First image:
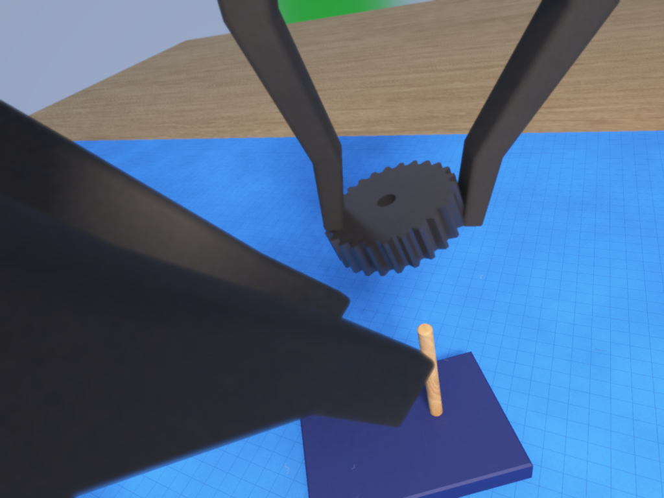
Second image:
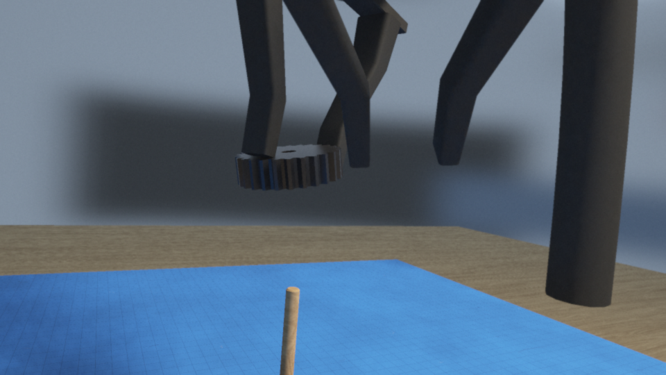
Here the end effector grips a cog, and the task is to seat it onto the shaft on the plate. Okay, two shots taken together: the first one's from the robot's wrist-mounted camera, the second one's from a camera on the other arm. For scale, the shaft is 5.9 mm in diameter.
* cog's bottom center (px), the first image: [398, 228]
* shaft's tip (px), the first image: [424, 328]
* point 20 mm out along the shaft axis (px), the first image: [419, 290]
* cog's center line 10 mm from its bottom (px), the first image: [388, 204]
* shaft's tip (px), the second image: [293, 288]
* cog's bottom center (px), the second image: [291, 178]
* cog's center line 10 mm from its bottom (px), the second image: [288, 155]
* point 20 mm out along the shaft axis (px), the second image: [296, 242]
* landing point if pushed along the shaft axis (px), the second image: [283, 288]
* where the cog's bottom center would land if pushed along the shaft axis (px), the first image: [414, 324]
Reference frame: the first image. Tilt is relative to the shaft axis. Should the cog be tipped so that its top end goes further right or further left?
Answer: right
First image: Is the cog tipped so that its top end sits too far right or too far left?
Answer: left
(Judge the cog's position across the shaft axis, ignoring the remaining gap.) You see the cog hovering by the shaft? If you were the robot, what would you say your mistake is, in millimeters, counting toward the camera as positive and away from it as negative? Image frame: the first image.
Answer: -2 mm
